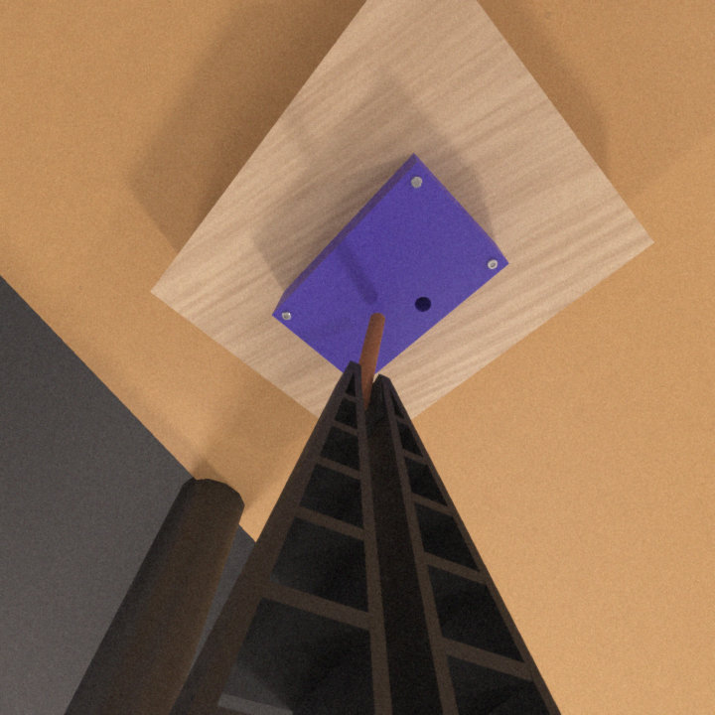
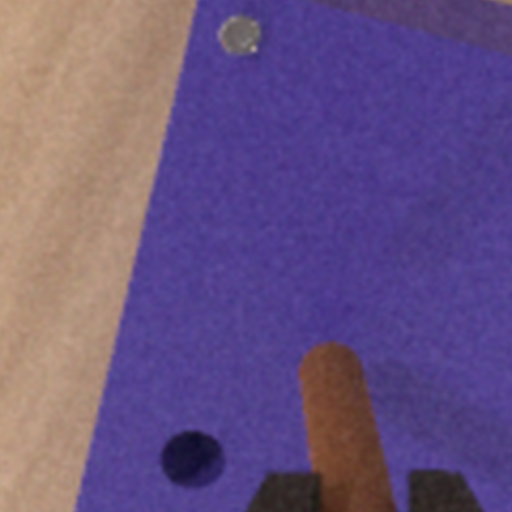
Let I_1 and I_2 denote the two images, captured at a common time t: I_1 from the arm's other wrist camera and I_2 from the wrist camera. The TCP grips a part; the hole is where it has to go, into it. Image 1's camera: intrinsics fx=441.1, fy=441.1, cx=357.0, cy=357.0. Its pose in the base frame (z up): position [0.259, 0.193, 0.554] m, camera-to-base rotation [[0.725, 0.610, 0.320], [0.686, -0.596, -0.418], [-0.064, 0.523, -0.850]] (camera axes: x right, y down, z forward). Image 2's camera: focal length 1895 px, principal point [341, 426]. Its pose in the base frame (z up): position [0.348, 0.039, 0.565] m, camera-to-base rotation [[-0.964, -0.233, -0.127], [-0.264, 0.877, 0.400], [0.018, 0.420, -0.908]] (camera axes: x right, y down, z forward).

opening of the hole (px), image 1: [423, 304]
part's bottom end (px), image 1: [377, 319]
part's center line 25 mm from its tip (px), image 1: [371, 348]
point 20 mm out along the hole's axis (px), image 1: [425, 322]
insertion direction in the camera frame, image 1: [0.06, -0.52, 0.85]
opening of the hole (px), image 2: [192, 460]
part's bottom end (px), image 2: [331, 372]
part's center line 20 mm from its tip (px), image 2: [341, 427]
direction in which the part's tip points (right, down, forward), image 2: [-0.06, -0.32, 0.95]
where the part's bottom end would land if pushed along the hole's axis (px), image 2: [330, 347]
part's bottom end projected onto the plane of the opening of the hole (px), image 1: [377, 312]
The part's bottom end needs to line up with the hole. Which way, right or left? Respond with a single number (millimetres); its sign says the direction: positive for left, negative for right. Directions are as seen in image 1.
-22.2
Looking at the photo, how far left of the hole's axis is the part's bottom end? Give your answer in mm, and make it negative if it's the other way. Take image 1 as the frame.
22.2
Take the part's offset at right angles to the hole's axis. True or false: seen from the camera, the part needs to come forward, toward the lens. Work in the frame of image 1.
True
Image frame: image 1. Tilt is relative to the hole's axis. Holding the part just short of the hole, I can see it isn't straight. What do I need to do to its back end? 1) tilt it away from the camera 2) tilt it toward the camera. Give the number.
2
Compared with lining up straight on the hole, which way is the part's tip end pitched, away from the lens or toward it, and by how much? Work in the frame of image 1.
Toward the lens, 4°
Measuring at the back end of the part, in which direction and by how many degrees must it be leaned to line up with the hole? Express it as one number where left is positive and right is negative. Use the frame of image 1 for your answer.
-5°
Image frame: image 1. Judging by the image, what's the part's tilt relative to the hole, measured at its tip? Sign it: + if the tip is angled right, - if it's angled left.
5°
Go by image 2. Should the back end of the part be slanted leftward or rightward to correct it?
It should be slanted leftward.
